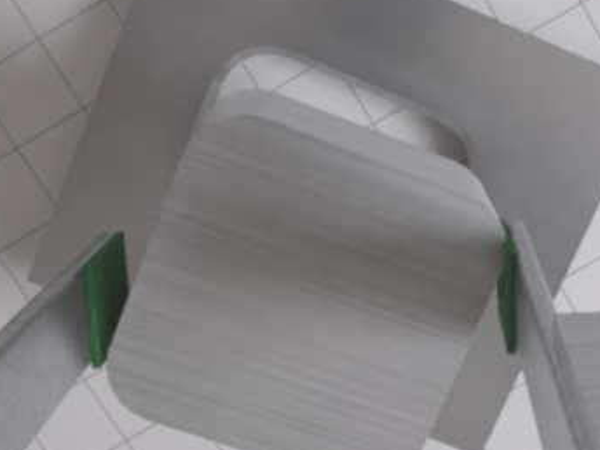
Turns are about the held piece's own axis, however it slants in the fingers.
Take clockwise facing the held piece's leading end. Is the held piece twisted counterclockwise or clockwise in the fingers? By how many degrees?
24.3° counterclockwise
